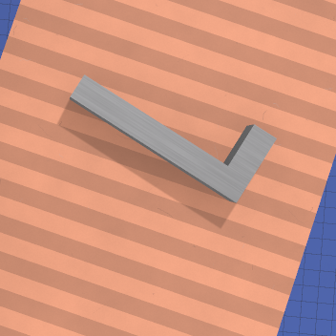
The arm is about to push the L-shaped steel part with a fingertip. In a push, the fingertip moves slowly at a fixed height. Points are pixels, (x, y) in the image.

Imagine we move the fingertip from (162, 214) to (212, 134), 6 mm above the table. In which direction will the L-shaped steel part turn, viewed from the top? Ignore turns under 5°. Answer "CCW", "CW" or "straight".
CCW

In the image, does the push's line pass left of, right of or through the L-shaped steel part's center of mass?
Right of it

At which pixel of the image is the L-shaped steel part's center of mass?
(176, 141)
